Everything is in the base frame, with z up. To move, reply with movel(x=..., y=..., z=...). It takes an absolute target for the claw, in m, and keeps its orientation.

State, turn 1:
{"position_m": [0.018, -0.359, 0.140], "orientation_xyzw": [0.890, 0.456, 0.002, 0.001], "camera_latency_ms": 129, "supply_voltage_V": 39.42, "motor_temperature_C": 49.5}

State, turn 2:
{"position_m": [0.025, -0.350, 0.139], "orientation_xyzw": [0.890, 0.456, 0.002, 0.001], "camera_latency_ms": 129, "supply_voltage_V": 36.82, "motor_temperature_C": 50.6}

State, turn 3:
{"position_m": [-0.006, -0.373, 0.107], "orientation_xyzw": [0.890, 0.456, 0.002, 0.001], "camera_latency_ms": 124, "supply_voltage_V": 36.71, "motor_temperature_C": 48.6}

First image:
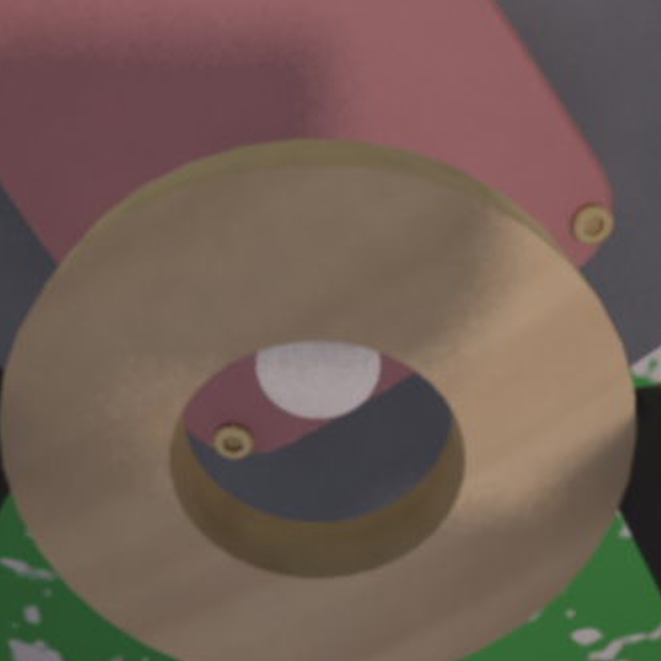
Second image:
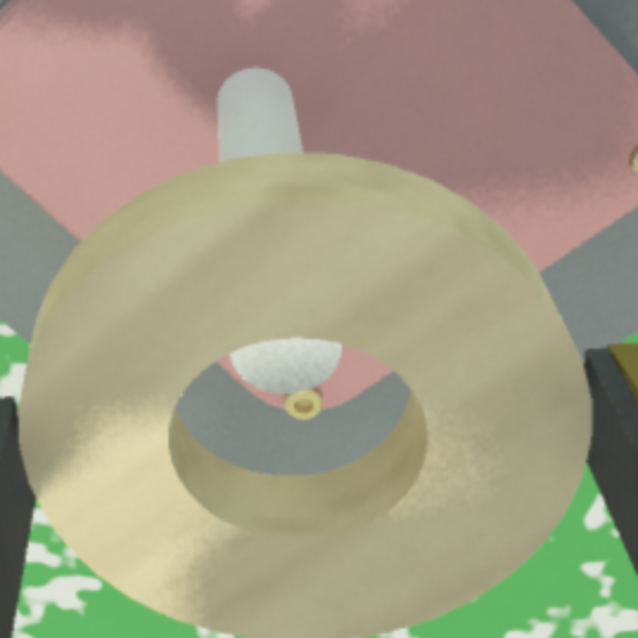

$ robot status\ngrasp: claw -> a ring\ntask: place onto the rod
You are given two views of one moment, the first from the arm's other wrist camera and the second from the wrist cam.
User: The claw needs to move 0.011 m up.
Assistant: movel(x=-0.006, y=-0.373, z=0.118)
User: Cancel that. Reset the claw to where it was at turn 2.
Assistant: movel(x=0.025, y=-0.350, z=0.139)
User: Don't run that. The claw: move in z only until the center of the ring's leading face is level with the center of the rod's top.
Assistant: movel(x=-0.006, y=-0.373, z=0.101)
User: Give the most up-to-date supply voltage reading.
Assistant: 36.71 V
